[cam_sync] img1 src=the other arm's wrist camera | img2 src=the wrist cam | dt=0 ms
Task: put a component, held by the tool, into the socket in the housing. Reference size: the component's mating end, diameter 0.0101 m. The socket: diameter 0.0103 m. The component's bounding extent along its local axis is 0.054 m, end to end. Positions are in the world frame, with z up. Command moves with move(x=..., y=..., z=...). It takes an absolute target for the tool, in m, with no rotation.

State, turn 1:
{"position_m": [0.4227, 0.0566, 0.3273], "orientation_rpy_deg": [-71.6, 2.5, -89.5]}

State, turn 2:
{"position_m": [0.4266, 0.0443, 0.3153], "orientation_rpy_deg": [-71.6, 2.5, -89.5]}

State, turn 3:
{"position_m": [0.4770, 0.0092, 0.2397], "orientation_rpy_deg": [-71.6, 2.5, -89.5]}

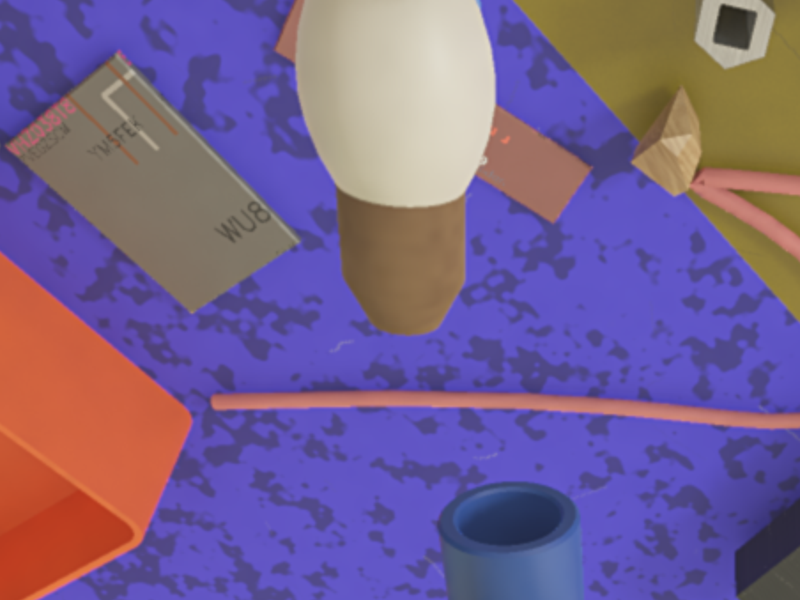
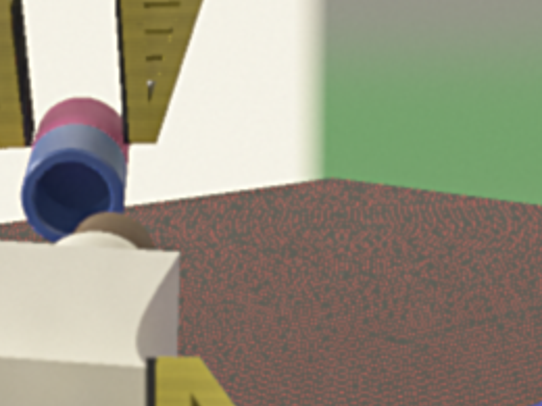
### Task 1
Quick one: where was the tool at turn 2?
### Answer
[0.4266, 0.0443, 0.3153]

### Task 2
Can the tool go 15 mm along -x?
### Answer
move(x=0.4620, y=0.0092, z=0.2397)

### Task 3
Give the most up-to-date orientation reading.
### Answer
[-71.6, 2.5, -89.5]
